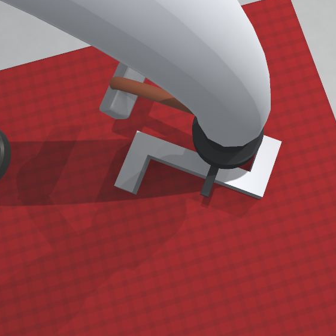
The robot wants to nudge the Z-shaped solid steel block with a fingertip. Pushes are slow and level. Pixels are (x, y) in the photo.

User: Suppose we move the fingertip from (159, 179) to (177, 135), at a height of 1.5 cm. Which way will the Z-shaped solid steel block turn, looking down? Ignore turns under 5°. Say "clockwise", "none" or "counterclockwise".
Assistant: clockwise
